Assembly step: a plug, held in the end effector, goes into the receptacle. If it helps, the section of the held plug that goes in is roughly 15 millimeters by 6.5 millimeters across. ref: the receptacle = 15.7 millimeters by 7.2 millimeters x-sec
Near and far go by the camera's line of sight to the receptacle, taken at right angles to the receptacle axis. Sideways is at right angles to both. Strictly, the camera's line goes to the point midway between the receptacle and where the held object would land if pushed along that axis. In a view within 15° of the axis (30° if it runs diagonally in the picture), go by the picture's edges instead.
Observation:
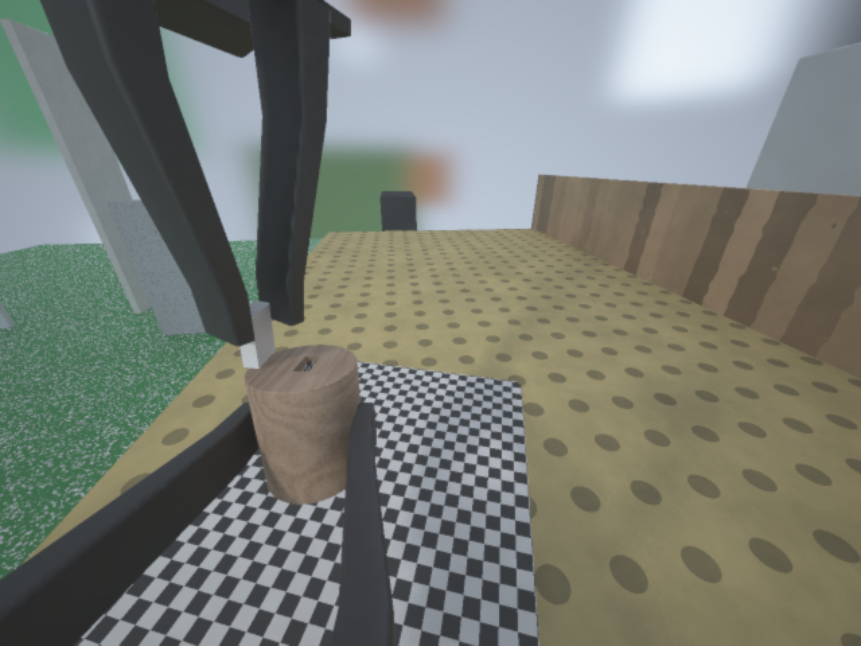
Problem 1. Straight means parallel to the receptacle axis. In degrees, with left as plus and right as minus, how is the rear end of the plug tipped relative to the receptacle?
-2°
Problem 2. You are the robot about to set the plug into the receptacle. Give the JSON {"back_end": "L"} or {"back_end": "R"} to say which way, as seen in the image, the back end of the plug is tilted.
{"back_end": "R"}
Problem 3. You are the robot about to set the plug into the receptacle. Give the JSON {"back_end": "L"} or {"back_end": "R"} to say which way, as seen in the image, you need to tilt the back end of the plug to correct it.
{"back_end": "L"}
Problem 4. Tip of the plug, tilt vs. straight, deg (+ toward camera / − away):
-9°
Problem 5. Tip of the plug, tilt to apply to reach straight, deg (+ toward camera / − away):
9°
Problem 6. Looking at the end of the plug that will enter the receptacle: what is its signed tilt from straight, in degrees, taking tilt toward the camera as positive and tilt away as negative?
-9°
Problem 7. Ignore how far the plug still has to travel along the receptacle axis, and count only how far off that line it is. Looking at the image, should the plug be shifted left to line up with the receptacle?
No
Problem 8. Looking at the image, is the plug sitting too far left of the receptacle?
Yes
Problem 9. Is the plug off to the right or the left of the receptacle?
It's off to the left.
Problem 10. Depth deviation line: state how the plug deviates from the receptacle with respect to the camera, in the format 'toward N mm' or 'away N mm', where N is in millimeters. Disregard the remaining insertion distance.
away 10.6 mm
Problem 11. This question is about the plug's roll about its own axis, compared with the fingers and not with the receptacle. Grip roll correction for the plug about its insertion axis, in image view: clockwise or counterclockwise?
clockwise
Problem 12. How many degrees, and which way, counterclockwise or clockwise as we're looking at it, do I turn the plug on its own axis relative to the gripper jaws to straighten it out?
27 degrees clockwise
